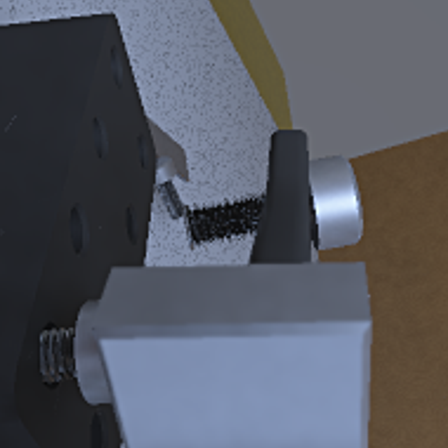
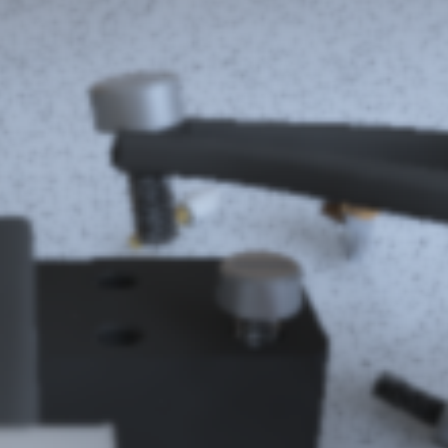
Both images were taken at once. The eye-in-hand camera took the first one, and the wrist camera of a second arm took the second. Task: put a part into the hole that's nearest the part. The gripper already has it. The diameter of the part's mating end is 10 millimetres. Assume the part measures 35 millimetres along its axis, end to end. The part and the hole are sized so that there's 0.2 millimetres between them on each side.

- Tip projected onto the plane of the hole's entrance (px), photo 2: (157, 345)
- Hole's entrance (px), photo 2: (118, 334)
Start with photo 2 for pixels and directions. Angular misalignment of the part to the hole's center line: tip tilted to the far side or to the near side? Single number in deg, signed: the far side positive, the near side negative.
-1.9
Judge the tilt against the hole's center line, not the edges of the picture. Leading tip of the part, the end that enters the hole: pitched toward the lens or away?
Toward the lens
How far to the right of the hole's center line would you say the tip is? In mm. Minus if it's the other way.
9
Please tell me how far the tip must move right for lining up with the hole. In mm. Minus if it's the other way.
-9
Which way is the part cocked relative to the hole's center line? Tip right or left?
Right
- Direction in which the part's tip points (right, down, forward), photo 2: [0.19, 0.91, 0.38]
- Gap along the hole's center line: 26 mm
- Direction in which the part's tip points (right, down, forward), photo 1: [-0.98, 0.17, -0.09]
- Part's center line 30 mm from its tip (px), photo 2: (136, 102)
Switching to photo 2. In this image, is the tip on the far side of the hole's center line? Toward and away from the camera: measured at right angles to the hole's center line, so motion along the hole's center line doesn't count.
No
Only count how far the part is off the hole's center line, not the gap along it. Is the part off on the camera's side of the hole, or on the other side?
the camera's side
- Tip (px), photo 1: (186, 227)
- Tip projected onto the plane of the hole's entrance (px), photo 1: (64, 240)
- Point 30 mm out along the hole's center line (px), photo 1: (213, 216)
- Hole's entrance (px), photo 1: (79, 230)
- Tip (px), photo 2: (157, 238)
